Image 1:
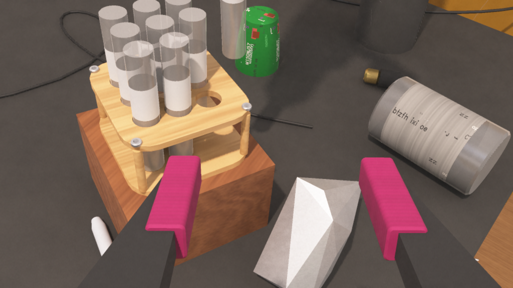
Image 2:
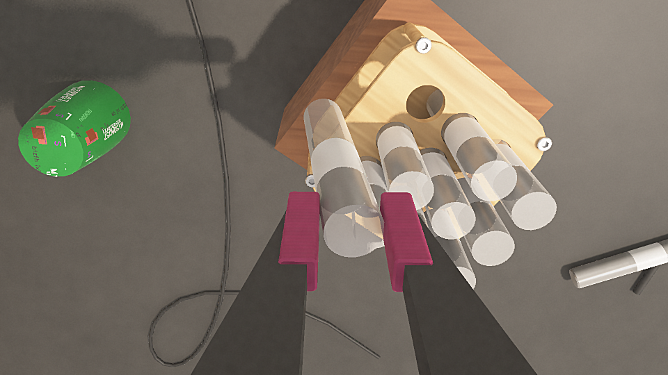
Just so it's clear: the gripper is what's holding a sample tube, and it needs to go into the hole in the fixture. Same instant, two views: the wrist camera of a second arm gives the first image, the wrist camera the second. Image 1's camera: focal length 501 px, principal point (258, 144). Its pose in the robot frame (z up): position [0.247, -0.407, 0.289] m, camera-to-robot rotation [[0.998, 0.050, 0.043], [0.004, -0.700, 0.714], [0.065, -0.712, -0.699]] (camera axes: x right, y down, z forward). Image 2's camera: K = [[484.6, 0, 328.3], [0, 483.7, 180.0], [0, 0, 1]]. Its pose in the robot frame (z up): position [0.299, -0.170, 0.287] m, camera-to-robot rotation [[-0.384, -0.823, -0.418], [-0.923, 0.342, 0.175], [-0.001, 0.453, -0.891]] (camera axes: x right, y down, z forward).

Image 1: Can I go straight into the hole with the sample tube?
No. Swing the sample tube's rear end 3° right and 5° away from the camera, pivoting on its tip. Shift the sample tube 14.9 mm left and 37.7 mm towards the camera. Then slide it straight in.
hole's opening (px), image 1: (208, 98)
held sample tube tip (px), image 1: (234, 52)
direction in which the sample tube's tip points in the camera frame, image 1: [-0.02, 0.64, 0.77]
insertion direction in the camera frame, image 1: [-0.07, 0.71, 0.70]
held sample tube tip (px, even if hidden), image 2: (322, 116)
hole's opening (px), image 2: (425, 104)
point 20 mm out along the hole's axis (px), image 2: (435, 121)
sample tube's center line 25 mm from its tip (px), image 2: (329, 141)
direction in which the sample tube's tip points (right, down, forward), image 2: [-0.10, -0.45, 0.89]
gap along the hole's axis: 6.8 mm
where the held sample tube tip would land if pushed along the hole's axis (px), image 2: (322, 110)
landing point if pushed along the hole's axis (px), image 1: (233, 61)
